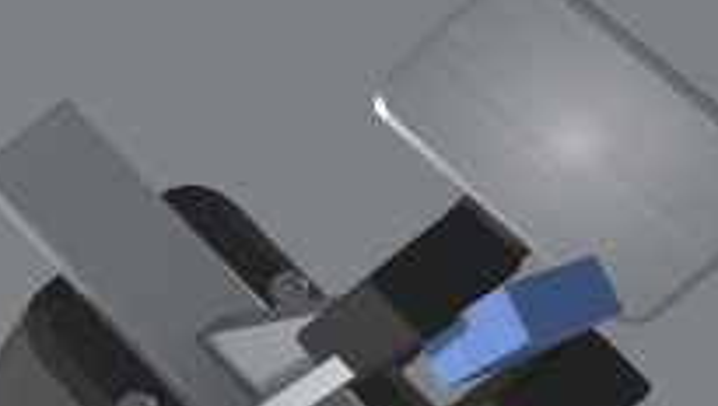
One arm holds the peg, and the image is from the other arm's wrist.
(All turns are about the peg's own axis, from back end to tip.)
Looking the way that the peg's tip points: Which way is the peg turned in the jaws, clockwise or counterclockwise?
counterclockwise
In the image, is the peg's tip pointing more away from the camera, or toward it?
toward
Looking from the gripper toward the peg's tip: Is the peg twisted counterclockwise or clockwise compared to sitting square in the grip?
counterclockwise
